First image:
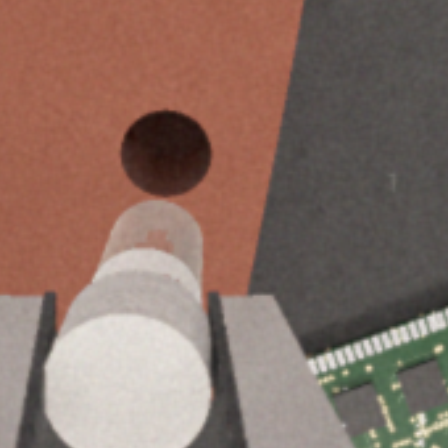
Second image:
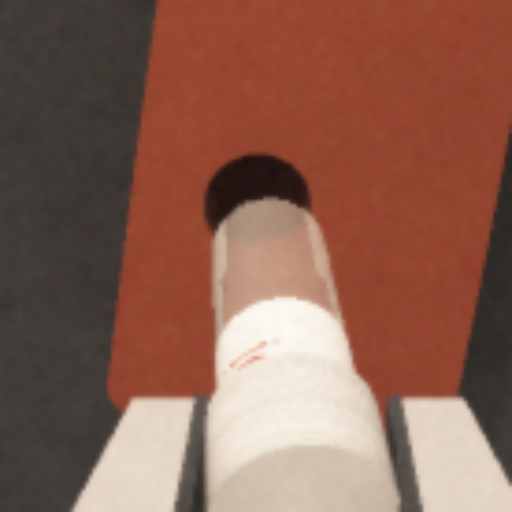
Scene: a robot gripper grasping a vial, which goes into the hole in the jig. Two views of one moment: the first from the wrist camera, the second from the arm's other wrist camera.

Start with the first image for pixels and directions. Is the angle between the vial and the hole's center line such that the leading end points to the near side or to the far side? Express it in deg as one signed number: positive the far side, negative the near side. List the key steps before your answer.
If it were straight, the vial would be seen about 22° from end-on
It's seen about 15° from end-on
Its back end leans 22 - 15 = 7° to the near side, so its leading end points to the far side
=> 7

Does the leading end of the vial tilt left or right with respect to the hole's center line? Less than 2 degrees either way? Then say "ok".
ok

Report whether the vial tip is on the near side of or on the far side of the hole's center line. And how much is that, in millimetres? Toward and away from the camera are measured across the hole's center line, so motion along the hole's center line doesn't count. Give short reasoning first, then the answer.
The first image: leading end at (156, 243), hole at (166, 154)
The second image: leading end at (268, 247), hole at (257, 206)
Let g be the gap along the axis, d the offset away from the first image's camera, and s the offset to the right in the first image
s ≈ 0.3 mm
In the first image it looks 12.8 mm out along the axis: 0.29 g + 0.96 d = 12.8
In the second image it looks 4.9 mm out along the axis: 0.27 g - 0.94 d - 0.22 s = 4.9
Solving: g = 31.6 mm, d = 3.8 mm
=> 3.8 mm to the far side
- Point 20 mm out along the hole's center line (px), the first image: (161, 193)
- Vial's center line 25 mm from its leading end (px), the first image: (145, 297)
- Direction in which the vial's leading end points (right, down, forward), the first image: [0.07, -0.04, 1.00]
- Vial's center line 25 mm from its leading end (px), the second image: (281, 349)
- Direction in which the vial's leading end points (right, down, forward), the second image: [-0.07, -0.27, 0.96]
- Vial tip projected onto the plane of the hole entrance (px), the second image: (258, 180)
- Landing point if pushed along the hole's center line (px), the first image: (164, 175)

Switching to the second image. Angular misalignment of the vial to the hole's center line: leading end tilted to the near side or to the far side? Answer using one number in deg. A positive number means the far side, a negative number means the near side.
-7

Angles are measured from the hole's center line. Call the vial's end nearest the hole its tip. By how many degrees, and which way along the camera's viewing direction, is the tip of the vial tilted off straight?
7° toward the camera

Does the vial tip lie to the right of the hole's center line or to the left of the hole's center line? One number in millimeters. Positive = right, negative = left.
0.6
